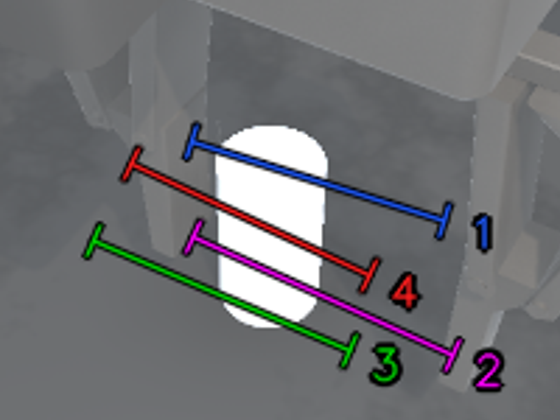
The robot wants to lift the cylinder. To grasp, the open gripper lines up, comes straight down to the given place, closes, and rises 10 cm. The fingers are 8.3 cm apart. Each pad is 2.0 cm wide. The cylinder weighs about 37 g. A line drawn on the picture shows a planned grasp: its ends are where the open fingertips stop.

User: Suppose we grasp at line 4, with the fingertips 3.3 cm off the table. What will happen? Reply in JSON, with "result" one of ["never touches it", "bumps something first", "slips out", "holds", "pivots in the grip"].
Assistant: {"result": "holds"}
